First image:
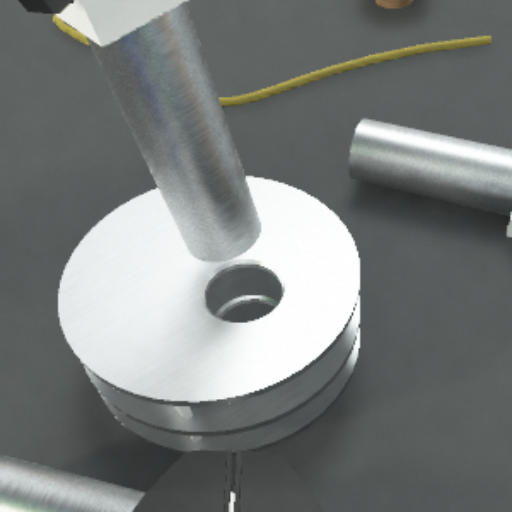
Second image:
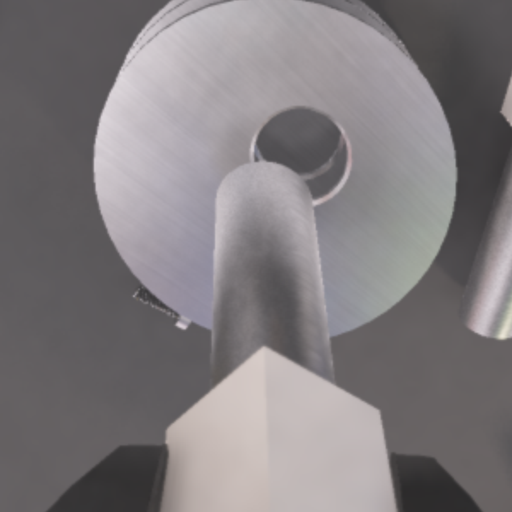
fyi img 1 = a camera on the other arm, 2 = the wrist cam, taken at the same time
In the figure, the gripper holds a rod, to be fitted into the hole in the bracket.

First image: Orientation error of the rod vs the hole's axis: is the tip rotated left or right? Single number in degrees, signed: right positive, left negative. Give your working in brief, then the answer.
Tip at (223, 234)
50 mm back along its center line: (164, 88)
If it were straight, that would be at (190, 88)
The difference has a component of 25.6 px left
At about 3.87 px/mm, that's 25.6 / 3.87 = 6.6 mm
Its rear end leans asin(6.6 / 50) = 8° that way, so its tip points right
Final answer: 8
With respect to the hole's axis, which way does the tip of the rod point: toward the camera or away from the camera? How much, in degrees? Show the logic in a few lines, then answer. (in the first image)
Tip at (223, 234)
50 mm back along its center line: (164, 88)
If it were straight, that would be at (190, 88)
The difference has a component of 6.6 px away from the camera
At about 2.22 px/mm, that's 6.6 / 2.22 = 3.0 mm
Its rear end leans asin(3.0 / 50) = 3° that way, so its tip points toward the camera
Final answer: toward, 3°
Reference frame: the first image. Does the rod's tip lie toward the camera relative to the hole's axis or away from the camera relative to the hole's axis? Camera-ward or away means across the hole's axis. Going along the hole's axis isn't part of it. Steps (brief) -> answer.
The first image: tip at (223, 234), hole at (243, 289)
The second image: tip at (265, 205), hole at (301, 159)
Let g be the gap along the axis, d the offset away from the first image's camera, and s the offset to the right in the first image
s ≈ -2.2 mm
In the first image it looks 18.6 mm out along the axis: 0.68 g + 0.73 d + 0.01 s = 18.6
In the second image it looks -11.6 mm across the axis (right is positive): -0.97 d - 0.24 s = -11.6
Solving: g = 14.0 mm, d = 12.5 mm
Final answer: away
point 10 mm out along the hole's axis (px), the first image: (238, 268)
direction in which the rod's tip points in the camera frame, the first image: [0.17, 0.54, 0.82]
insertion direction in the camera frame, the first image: [0.03, 0.53, 0.85]
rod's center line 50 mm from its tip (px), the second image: (271, 338)
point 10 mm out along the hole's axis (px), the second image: (304, 174)
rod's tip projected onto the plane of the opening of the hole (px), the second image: (263, 183)
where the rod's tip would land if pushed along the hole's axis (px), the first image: (230, 264)
